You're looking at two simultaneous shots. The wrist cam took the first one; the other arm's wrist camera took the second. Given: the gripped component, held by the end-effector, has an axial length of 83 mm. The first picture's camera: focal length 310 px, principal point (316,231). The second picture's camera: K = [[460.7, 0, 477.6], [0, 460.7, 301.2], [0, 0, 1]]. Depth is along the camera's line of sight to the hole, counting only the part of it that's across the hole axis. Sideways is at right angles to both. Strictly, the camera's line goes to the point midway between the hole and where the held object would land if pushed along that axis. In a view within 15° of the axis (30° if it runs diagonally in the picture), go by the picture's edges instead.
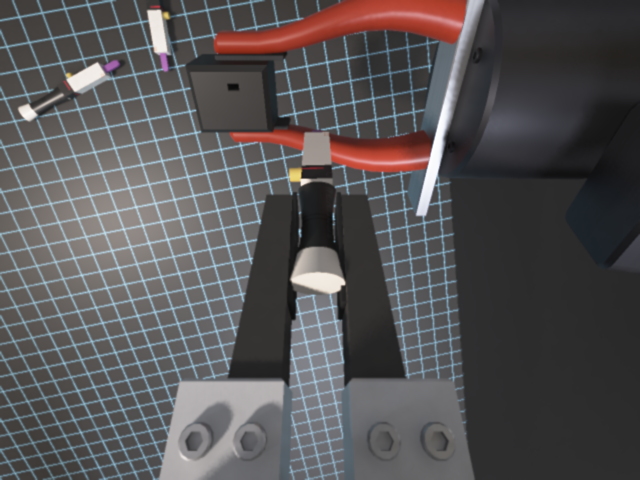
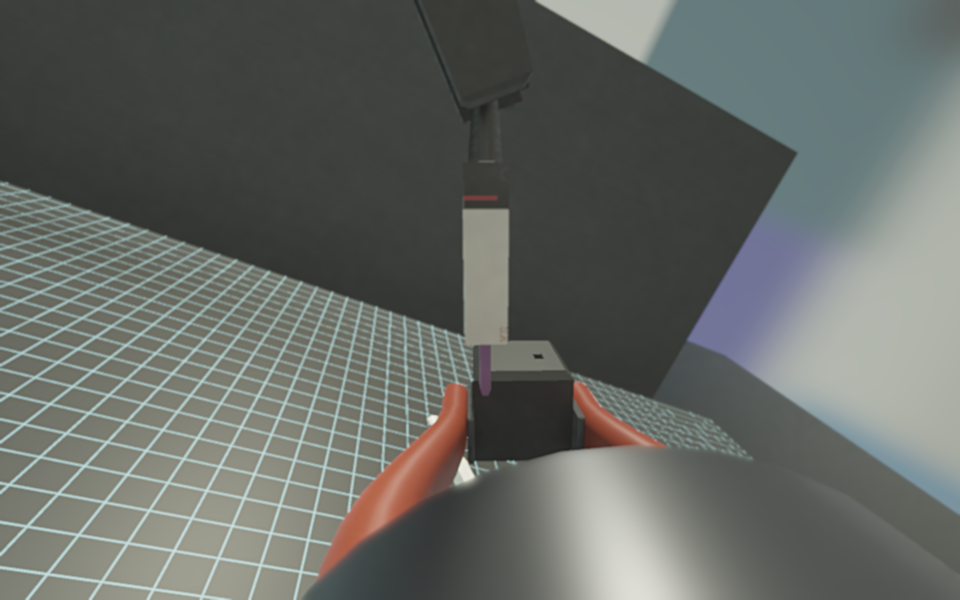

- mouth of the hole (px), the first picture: (233,87)
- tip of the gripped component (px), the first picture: (317,131)
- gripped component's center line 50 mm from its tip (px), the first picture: (317,196)
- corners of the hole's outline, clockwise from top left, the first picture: (227,83), (238,83), (239,90), (228,90)
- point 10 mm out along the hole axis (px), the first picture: (227,94)
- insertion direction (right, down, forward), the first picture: [0.00, -0.63, 0.78]
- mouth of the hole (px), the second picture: (538,356)
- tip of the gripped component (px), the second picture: (485,393)
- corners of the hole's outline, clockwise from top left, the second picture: (532,354), (541,353), (543,358), (535,358)
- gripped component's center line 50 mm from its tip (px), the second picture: (484,150)
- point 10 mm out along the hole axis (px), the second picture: (539,322)
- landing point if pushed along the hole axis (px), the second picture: (485,404)
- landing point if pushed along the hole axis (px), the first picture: (317,128)

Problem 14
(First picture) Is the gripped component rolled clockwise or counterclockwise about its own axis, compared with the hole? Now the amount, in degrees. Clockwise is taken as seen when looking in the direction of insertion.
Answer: counterclockwise, 2 degrees

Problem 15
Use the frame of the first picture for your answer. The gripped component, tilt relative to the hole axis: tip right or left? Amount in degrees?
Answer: 0 degrees

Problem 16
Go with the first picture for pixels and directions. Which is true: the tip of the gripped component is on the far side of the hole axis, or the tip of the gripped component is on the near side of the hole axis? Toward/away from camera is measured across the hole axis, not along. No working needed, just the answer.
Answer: far side

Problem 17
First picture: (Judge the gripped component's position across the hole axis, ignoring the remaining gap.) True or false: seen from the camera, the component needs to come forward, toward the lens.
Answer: True

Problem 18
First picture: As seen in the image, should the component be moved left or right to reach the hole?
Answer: Left

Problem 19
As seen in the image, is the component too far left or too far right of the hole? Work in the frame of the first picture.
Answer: Too far right

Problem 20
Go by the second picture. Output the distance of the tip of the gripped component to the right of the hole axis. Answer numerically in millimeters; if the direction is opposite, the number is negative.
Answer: -12.9

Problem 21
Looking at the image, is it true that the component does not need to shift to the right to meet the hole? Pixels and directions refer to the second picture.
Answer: No
